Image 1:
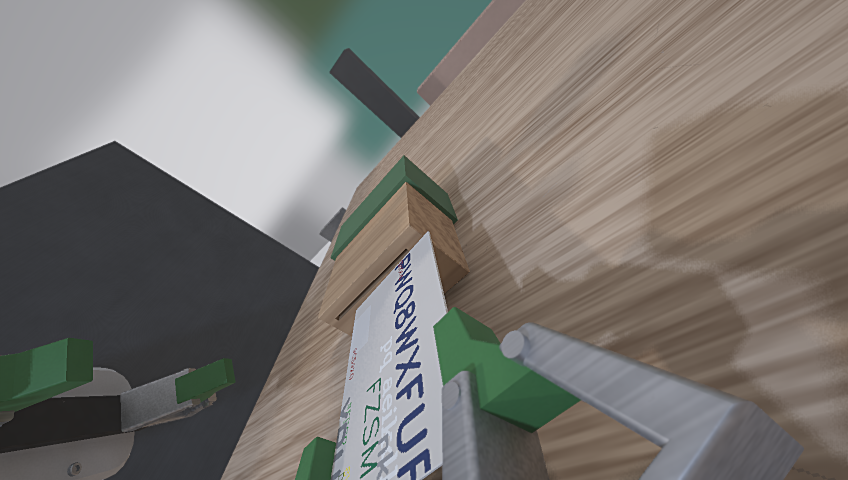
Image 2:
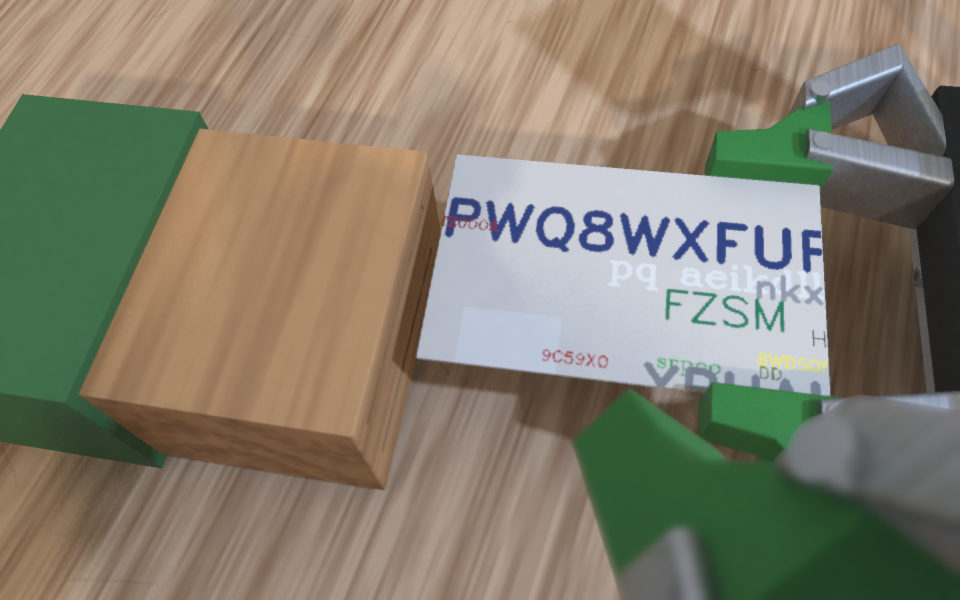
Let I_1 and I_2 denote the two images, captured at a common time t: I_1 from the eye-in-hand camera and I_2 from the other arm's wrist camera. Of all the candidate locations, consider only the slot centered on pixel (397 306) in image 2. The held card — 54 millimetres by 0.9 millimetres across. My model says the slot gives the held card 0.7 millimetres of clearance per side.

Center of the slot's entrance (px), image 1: x=370, y=286
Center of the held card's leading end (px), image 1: x=390, y=273
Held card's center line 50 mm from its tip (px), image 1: x=390, y=363
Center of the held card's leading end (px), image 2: x=437, y=250
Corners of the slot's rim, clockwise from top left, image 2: x=422, y=203, x=423, y=209, x=368, y=425, x=366, y=422
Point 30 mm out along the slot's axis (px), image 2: x=530, y=324
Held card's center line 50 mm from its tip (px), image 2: x=656, y=272
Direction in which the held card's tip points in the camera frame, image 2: [-0.99, -0.11, 0.12]
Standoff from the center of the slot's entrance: 6.0 mm
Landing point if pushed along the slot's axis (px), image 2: x=412, y=247
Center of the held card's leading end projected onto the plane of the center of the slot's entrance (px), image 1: x=390, y=265

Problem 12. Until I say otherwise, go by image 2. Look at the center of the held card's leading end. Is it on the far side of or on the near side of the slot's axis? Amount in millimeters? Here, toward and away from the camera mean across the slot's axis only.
Far side, 7.6 mm

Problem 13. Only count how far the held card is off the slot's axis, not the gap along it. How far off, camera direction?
7.6 mm too far from the camera.

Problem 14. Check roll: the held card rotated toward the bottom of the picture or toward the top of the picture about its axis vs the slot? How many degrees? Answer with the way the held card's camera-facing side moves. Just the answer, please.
Down, 3 degrees

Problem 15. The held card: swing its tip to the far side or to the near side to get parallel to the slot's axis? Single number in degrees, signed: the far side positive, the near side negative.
+1

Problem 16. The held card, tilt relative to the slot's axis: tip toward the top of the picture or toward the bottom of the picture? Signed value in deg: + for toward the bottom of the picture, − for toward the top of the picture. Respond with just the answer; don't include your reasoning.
+1

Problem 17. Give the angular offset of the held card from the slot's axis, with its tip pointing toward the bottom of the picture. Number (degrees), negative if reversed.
+1

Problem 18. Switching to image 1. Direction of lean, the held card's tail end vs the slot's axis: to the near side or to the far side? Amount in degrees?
Near side, 1 degree

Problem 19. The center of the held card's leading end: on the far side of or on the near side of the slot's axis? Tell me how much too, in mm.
Near side, 13.0 mm

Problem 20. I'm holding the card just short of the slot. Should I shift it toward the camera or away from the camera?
I should shift it away from the camera.
